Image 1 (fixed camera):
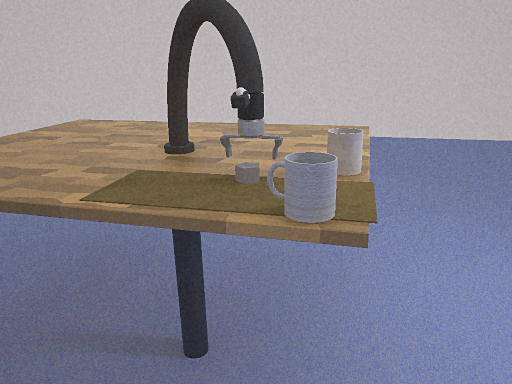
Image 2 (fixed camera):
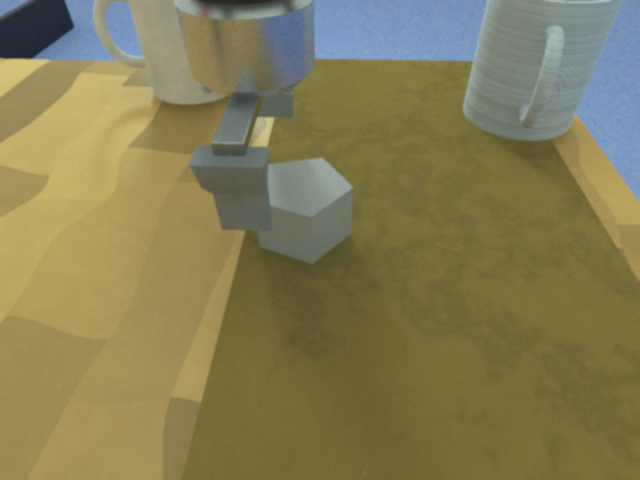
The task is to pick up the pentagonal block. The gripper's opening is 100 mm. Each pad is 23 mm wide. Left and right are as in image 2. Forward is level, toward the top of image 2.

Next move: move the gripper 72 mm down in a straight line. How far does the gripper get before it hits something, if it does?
About 49 mm
